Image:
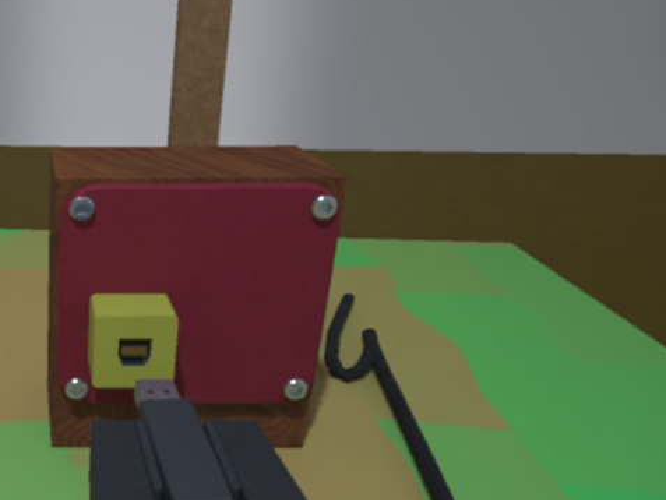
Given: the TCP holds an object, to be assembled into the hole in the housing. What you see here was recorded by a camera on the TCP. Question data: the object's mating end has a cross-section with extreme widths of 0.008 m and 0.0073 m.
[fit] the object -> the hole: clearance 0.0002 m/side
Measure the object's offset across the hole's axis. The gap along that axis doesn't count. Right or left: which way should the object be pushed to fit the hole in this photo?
It should be pushed to the left.
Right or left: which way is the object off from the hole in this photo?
It's off to the right.
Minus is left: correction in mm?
-1.2 mm
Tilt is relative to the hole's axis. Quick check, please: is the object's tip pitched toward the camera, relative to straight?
Yes
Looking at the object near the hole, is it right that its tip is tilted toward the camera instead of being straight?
Yes
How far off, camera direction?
3.6 mm too close to the camera.
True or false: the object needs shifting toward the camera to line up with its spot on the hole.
False
